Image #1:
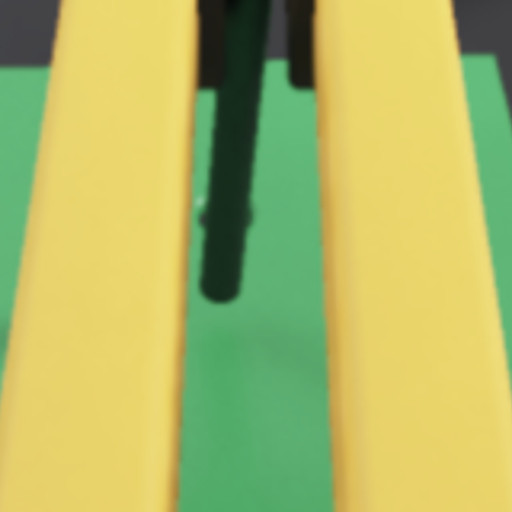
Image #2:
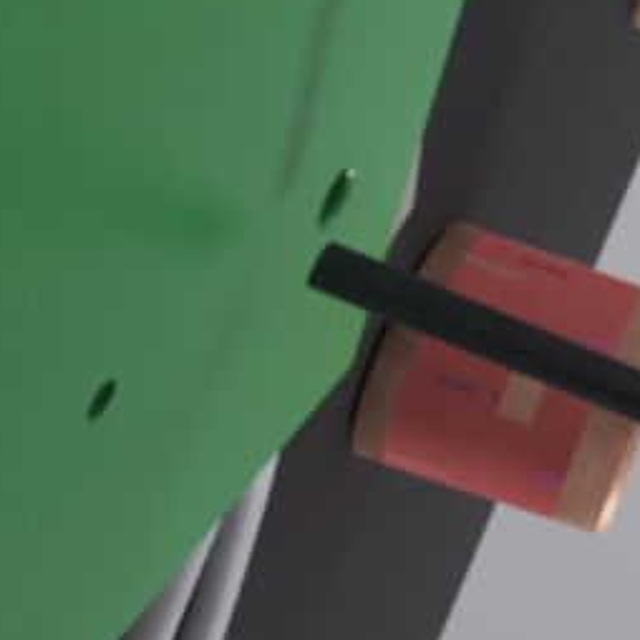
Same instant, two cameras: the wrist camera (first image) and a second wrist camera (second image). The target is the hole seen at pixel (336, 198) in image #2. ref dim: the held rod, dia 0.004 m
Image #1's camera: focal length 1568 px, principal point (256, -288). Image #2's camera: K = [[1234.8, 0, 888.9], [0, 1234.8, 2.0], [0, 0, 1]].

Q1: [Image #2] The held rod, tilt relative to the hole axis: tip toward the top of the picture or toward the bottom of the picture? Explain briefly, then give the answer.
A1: Tip at (320, 264)
20 mm back along its center line: (548, 358)
If it were straight, that would be at (553, 345)
The difference has a component of 14.3 px toward the bottom of the picture
At about 12.82 px/mm, that's 14.3 / 12.82 = 1.1 mm
Its tail end leans asin(1.1 / 20) = 3° that way, so its tip points toward the top of the picture
=> Up
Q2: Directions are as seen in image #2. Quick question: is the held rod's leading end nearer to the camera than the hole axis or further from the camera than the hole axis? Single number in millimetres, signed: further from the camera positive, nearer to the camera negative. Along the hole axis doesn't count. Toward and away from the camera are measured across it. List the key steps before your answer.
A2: Image #2: tip at (320, 264), hole at (336, 198)
Image #1: tip at (220, 286), hole at (224, 212)
Let g be the gap along the axis, d the offset away from image #2's camera, and s the offset downward in image #2
s ≈ 5.5 mm
In image #2 it looks 1.1 mm out along the axis: 0.96 g + 0.27 d - 0.01 s = 1.1
In image #1 it looks -0.4 mm across the axis (right is positive): 0.48 d + 0.88 s = -0.4
Solving: g = 4.3 mm, d = -10.9 mm
=> -10.9
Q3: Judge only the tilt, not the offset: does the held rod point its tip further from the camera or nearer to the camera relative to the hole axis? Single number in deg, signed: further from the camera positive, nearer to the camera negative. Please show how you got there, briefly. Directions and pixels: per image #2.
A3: If it were straight, the held rod would be seen about 75° from end-on
It's seen about 77° from end-on
Its tail end leans 77 - 75 = 2° further from the camera, so its tip points nearer to the camera
=> -2
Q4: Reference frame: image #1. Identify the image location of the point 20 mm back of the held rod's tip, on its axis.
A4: (234, 134)
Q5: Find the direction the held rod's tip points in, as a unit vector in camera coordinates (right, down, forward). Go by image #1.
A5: [-0.08, 0.85, 0.52]
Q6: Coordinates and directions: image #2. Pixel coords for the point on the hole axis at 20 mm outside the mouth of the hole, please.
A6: (545, 272)
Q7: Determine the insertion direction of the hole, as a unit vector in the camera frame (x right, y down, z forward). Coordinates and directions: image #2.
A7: [-0.93, -0.35, -0.07]
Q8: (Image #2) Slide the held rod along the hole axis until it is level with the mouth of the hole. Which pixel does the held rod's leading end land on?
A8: (271, 246)
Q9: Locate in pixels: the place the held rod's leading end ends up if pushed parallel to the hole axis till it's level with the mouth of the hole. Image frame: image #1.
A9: (220, 315)
